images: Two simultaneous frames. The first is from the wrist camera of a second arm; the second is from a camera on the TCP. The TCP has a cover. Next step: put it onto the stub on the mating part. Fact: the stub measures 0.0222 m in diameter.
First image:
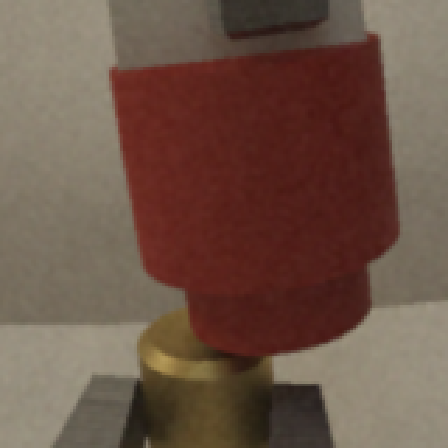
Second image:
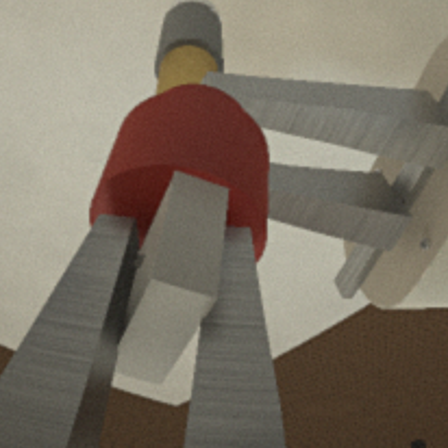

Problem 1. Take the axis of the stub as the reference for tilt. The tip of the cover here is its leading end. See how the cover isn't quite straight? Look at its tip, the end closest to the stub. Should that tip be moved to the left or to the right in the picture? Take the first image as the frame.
Left
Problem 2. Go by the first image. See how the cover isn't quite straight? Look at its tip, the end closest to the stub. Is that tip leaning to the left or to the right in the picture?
Right
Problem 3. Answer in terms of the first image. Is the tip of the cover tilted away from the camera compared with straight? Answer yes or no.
no
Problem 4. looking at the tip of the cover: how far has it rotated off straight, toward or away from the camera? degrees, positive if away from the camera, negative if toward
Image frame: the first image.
-5°
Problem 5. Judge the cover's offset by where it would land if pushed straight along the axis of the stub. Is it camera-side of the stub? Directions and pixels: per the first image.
Yes.
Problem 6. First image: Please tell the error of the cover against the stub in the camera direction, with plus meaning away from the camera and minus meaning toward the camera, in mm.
-1.3 mm
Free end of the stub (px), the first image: (204, 331)
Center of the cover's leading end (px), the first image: (281, 312)
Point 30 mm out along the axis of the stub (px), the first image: (195, 158)
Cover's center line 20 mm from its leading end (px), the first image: (263, 194)
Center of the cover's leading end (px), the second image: (198, 126)
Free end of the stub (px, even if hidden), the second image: (183, 153)
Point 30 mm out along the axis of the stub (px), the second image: (180, 216)
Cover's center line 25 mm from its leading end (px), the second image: (186, 184)
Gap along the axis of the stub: 4.0 mm
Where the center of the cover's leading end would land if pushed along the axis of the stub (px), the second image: (198, 119)
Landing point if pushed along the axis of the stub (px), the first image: (281, 333)
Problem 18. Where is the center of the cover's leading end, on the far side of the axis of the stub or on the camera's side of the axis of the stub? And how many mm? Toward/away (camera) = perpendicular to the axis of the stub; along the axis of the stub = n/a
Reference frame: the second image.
11.9 mm to the camera's side
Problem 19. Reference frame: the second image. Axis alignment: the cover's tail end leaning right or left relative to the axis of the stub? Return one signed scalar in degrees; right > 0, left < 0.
-6
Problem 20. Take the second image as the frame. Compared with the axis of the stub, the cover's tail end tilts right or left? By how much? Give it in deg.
6 degrees left
